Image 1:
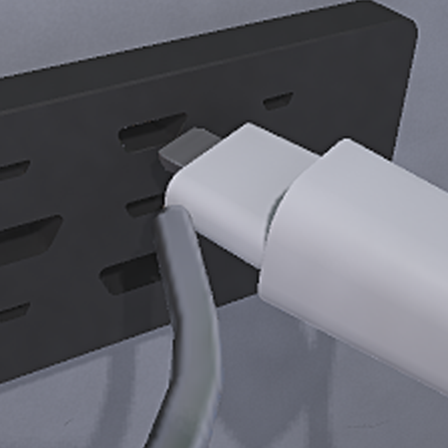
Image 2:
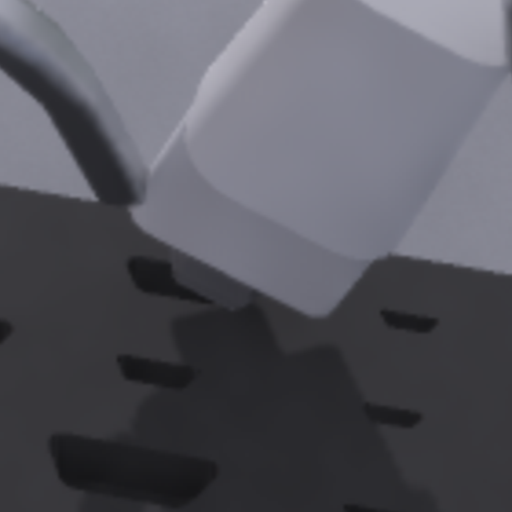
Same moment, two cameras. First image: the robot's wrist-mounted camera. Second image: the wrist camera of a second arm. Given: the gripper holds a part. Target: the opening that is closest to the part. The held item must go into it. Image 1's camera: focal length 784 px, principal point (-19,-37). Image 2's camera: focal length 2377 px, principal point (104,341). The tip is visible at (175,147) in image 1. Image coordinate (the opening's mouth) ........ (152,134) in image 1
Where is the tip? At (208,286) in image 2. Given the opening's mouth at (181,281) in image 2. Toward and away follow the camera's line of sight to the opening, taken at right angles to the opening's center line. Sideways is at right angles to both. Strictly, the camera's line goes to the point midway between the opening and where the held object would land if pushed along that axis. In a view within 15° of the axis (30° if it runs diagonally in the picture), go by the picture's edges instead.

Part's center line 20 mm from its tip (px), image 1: (288,207)
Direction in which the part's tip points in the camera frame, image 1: [-0.67, -0.29, 0.68]
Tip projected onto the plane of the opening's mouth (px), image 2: (206,299)
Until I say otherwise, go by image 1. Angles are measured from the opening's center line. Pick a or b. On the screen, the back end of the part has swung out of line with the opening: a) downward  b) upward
b
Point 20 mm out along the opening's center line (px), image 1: (228,208)
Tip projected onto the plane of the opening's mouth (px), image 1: (168,140)
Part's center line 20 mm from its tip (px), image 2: (289,175)
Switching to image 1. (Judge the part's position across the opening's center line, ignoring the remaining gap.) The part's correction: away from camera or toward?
Toward the camera.
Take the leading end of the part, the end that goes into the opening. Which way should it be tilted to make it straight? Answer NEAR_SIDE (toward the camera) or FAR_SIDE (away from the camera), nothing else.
FAR_SIDE
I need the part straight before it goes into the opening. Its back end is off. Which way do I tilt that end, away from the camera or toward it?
Toward the camera.
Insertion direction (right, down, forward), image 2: [-0.04, 0.70, 0.71]
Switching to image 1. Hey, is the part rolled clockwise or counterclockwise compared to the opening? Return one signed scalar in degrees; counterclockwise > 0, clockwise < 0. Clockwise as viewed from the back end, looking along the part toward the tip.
-2
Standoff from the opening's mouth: 2 mm
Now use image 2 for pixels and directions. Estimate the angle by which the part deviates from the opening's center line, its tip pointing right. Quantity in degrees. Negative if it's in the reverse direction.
-21
